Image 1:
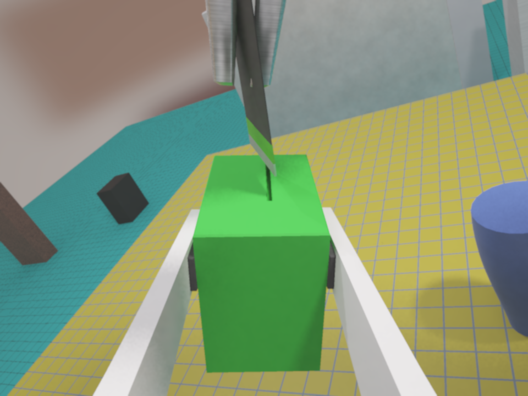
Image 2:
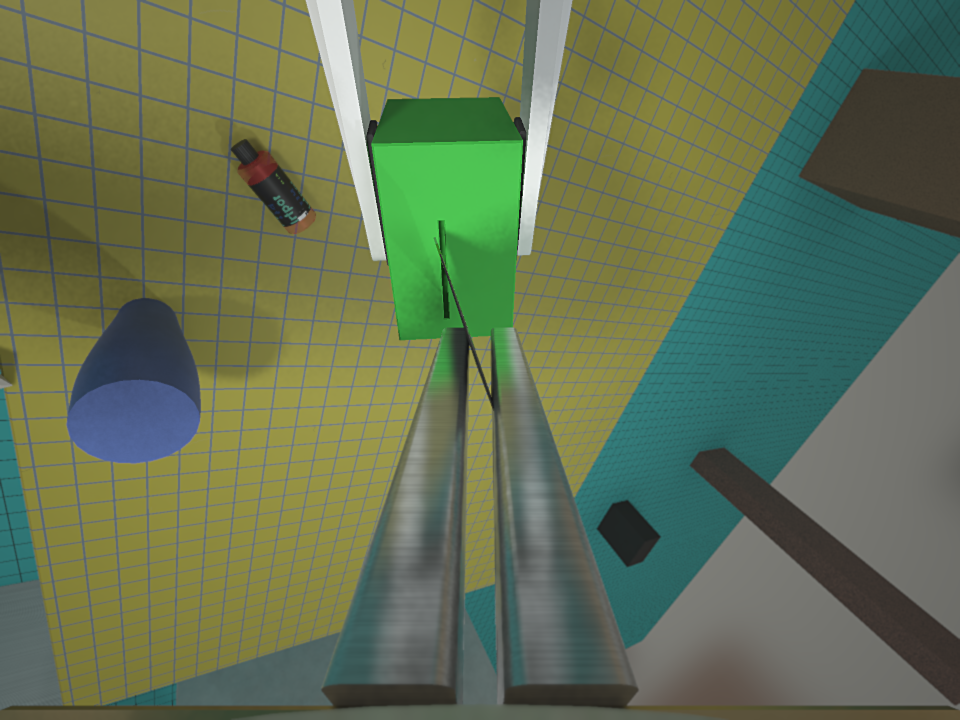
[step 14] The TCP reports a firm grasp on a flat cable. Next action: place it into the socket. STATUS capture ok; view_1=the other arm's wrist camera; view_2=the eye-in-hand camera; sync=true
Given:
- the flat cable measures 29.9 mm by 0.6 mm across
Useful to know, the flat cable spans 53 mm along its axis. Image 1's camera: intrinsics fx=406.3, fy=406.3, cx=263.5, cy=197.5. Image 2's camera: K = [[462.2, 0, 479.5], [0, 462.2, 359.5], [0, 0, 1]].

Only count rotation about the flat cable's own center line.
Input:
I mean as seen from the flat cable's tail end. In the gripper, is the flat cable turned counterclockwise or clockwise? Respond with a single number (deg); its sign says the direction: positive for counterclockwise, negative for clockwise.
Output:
+15.5
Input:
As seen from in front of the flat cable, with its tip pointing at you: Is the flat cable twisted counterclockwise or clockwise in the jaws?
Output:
clockwise
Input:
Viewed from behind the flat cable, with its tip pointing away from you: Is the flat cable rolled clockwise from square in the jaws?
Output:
no
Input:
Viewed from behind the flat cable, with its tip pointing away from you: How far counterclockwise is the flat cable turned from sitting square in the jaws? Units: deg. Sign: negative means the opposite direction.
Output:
+15.5
